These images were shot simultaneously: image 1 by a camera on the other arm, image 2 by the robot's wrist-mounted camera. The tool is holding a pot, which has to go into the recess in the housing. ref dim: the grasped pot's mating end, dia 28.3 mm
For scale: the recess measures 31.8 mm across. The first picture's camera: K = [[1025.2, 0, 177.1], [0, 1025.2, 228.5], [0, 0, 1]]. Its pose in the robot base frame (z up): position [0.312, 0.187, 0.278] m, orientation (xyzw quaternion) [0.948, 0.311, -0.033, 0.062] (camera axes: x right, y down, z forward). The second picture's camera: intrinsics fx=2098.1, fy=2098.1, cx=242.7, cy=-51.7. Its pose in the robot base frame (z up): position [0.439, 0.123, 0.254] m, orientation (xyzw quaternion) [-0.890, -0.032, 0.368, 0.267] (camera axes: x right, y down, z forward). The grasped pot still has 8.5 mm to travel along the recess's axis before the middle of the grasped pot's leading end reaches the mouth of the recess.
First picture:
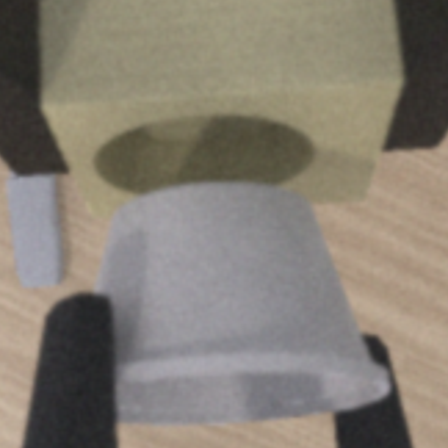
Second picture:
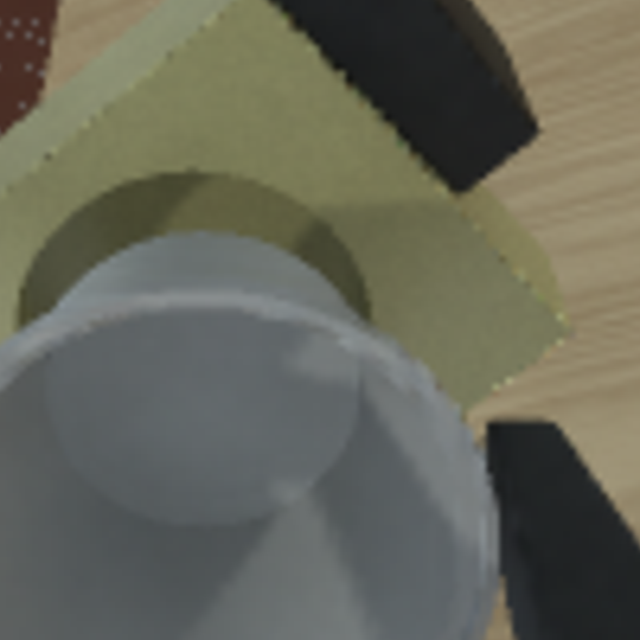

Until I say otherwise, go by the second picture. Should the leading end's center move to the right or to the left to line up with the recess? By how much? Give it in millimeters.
left, 0.9 mm
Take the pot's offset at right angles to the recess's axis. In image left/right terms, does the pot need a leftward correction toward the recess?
Yes
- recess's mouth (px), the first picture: [204, 161]
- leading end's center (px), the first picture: [211, 218]
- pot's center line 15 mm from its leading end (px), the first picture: [218, 321]
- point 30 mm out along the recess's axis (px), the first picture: [216, 368]
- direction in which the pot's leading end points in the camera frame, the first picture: [-0.05, -0.95, 0.32]
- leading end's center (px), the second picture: [203, 384]
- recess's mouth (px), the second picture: [194, 336]
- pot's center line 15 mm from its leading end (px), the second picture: [201, 480]
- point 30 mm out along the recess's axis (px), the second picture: [189, 528]
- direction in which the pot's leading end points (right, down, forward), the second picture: [-0.01, -0.30, 0.95]
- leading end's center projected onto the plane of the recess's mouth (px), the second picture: [204, 336]
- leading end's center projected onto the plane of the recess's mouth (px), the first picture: [208, 162]
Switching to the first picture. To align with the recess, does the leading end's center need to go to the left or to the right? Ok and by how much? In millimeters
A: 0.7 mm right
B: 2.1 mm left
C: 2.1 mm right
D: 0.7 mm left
D
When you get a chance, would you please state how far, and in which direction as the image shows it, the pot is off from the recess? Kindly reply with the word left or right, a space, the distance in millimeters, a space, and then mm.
right 0.7 mm
